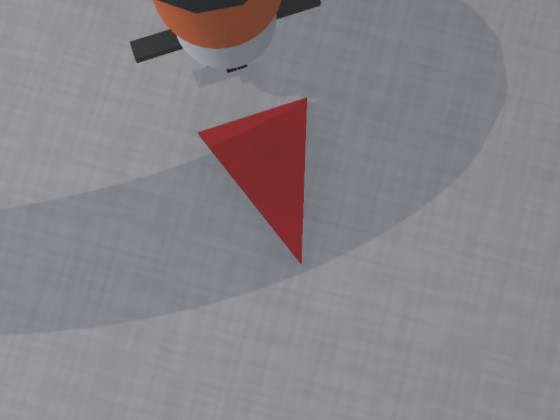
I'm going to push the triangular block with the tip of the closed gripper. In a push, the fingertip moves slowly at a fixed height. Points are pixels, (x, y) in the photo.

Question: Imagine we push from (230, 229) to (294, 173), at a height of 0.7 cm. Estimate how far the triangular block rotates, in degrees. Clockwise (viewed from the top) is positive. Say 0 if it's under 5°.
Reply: -35
